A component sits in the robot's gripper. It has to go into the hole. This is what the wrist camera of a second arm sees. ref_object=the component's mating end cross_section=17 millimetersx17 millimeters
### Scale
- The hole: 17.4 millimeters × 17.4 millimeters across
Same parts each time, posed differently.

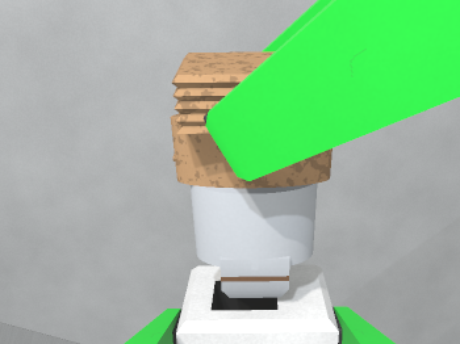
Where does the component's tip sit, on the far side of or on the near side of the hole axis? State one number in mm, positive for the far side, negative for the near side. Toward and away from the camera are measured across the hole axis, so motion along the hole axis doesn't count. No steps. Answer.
0.2
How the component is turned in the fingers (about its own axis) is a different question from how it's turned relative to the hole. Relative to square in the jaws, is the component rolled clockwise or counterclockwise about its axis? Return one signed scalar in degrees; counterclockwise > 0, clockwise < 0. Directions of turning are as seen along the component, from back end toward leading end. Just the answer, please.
0
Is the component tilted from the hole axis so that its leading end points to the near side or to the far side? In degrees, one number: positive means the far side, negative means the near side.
7
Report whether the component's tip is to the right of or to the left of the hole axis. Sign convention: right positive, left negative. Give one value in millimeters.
2.9
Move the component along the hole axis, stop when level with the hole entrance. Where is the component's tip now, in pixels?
(255, 293)

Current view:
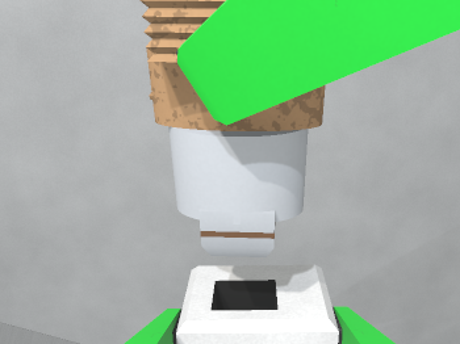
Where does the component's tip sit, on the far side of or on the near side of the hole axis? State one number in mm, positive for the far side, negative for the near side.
-3.4
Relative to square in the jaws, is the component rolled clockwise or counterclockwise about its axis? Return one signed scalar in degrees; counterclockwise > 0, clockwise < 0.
0
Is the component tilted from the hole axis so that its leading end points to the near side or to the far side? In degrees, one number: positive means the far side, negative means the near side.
9
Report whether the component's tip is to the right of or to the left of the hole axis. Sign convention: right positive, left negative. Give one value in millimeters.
-0.7
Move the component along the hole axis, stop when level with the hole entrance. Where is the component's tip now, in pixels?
(242, 300)

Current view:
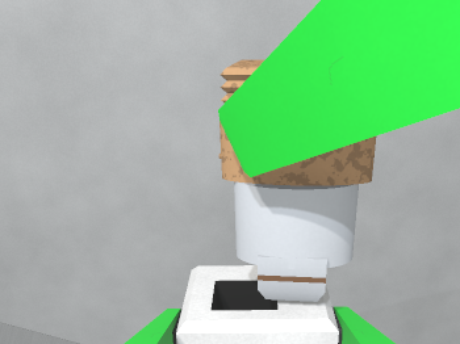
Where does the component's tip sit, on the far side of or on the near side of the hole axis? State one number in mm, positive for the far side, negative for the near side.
-0.5
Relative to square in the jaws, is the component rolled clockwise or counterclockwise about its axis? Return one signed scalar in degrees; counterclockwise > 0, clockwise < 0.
25
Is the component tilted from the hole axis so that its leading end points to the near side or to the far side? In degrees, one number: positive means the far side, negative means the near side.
0
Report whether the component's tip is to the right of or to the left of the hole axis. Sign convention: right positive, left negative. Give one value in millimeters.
13.0
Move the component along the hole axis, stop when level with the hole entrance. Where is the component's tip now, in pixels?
(292, 295)

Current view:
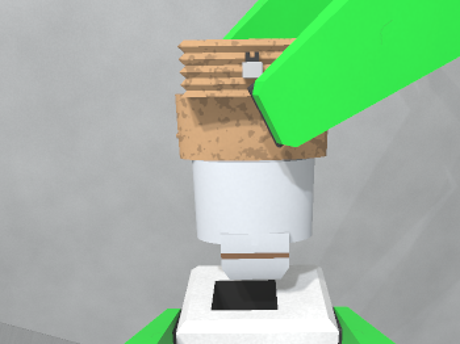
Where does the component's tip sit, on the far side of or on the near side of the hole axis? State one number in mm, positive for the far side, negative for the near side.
2.3
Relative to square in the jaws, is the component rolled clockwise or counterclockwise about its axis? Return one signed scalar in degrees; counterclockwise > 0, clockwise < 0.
-28
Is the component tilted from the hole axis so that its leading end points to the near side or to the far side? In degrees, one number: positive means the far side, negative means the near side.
-4
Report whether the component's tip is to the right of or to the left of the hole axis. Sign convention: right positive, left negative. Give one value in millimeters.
2.9
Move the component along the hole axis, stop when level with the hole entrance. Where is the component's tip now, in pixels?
(255, 290)

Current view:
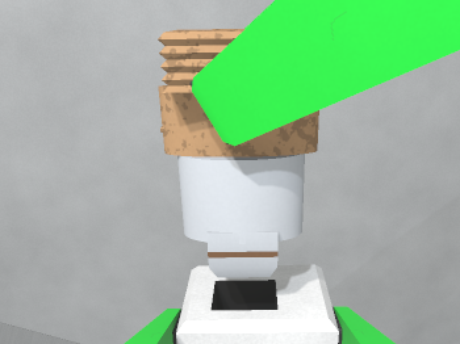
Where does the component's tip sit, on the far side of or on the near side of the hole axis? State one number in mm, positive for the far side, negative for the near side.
0.0
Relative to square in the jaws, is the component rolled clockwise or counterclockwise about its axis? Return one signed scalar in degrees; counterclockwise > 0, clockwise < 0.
0
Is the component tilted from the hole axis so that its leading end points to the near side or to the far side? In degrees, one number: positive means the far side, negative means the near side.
0
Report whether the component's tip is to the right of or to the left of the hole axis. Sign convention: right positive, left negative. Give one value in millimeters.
0.0
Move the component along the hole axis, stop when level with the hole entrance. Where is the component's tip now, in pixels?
(244, 294)

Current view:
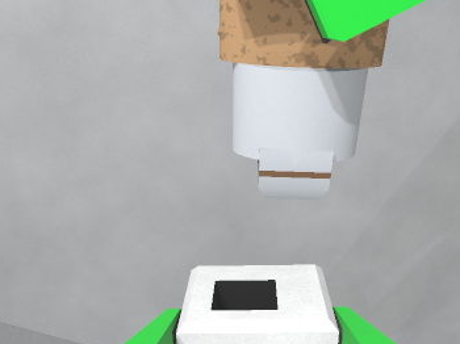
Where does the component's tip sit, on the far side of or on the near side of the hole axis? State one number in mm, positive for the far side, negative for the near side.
6.7
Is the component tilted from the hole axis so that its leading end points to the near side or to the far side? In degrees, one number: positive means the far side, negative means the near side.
8
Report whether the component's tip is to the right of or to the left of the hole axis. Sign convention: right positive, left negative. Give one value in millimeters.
12.2
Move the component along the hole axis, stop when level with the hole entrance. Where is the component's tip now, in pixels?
(288, 283)

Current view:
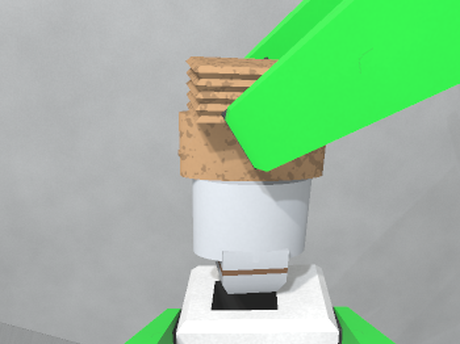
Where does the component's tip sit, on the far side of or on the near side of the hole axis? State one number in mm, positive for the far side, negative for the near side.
4.0
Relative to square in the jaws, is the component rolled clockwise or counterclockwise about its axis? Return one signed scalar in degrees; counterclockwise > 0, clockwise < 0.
0
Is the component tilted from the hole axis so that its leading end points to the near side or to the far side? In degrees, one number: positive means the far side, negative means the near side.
1
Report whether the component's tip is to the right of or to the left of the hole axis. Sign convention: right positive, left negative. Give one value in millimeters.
1.0
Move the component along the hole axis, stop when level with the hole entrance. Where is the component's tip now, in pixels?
(248, 287)
